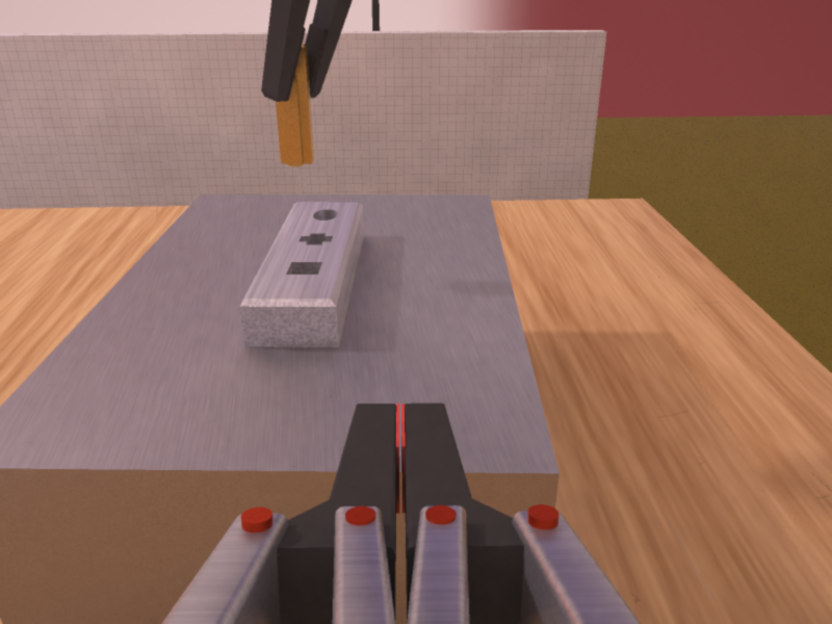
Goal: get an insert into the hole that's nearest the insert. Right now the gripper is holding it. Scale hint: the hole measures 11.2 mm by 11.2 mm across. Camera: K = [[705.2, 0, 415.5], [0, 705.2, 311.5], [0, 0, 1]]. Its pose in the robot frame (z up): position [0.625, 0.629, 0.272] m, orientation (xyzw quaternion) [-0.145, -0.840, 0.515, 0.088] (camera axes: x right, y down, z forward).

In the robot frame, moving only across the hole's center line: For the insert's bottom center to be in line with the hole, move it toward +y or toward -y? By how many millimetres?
0.1 mm -y
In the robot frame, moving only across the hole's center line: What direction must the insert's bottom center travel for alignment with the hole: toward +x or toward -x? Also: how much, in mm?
4.2 mm -x
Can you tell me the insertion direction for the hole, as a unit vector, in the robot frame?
[0.00, 0.00, -1.00]
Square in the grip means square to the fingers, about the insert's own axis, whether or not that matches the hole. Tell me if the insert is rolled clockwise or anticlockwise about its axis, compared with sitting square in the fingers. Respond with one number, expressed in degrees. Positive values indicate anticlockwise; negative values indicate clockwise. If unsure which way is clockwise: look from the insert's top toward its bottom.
21
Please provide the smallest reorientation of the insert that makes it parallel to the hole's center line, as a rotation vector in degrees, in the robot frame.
[0, 0, 0]
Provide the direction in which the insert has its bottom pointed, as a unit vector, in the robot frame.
[0.00, 0.00, -1.00]
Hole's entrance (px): (315, 239)
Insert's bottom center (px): (297, 162)
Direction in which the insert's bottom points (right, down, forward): [0.00, 0.89, 0.45]
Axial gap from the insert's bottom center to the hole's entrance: 27.4 mm
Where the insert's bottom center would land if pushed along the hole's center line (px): (304, 240)
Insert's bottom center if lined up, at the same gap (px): (310, 161)
